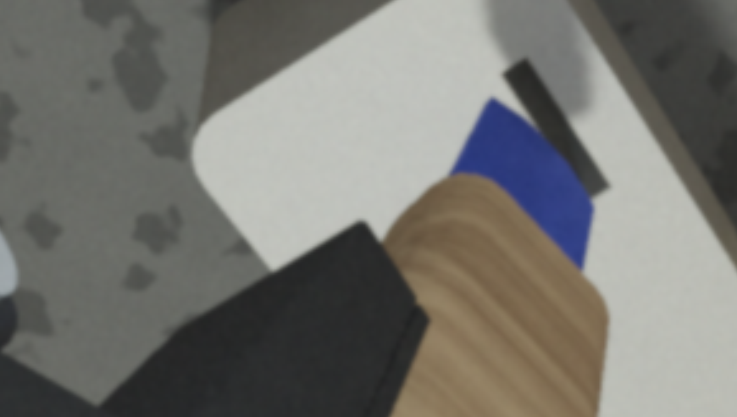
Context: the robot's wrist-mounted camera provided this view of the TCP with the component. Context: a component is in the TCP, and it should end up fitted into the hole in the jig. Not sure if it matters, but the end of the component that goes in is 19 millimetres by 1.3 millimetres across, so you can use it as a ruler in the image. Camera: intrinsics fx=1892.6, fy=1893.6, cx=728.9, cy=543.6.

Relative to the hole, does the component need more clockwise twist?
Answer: Yes.
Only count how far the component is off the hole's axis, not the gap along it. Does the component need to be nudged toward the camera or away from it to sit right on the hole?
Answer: Away from it
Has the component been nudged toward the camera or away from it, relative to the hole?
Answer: Toward it
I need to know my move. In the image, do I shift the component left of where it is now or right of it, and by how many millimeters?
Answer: Right of it, 1.9 mm
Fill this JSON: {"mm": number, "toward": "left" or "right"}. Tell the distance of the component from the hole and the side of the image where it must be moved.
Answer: {"mm": 1.9, "toward": "right"}
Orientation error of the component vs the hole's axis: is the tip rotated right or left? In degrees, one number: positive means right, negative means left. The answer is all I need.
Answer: 6
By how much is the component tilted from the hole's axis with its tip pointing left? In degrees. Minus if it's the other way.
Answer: -6
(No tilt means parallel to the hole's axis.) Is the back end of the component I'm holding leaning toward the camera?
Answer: Yes.
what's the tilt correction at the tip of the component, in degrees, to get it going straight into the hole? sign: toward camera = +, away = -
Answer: +12°
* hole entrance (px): (557, 132)
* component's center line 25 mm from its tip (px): (530, 185)
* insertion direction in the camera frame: [-0.17, -0.55, 0.82]
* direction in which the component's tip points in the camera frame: [-0.02, -0.40, 0.92]
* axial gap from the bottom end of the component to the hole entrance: 5.8 mm
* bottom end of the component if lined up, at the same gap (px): (561, 148)
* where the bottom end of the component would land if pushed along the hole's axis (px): (540, 125)
